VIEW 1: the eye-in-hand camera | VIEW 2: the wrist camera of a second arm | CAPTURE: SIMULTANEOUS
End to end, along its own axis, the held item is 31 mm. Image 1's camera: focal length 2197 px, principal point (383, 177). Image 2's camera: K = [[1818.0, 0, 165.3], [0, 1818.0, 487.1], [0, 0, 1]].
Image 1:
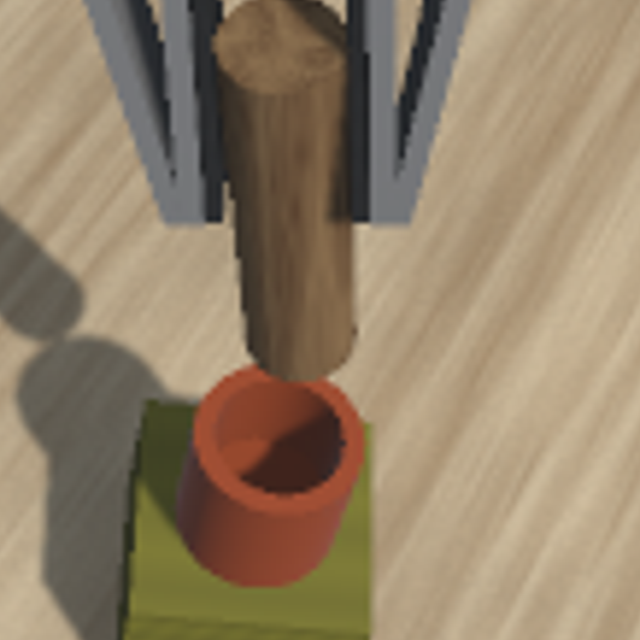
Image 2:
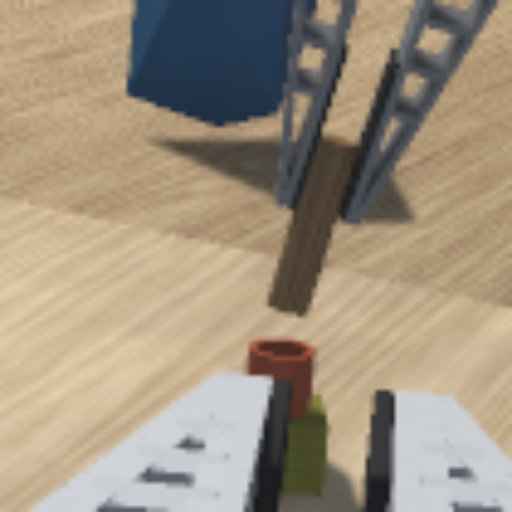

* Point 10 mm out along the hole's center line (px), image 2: (286, 295)
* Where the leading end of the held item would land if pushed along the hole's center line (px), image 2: (283, 353)
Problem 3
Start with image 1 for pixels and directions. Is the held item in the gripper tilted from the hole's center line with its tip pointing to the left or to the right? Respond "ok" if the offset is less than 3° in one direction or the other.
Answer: Right
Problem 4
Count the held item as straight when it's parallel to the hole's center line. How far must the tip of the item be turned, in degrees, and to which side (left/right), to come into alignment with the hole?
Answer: 10.9 degrees, left
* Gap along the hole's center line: 9 mm
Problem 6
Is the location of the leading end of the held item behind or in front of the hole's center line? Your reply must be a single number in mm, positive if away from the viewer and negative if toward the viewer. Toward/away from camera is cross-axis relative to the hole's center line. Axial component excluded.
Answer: 3
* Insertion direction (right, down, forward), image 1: [-0.19, 0.59, 0.78]
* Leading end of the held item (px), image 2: (287, 308)
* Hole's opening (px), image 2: (282, 348)
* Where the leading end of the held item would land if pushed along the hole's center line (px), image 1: (281, 398)
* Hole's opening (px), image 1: (280, 436)
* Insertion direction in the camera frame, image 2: [-0.06, 0.93, 0.37]
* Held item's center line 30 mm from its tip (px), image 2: (335, 148)
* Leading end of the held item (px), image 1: (300, 334)
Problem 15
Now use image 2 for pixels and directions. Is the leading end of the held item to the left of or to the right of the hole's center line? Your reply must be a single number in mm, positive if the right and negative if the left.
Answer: 0
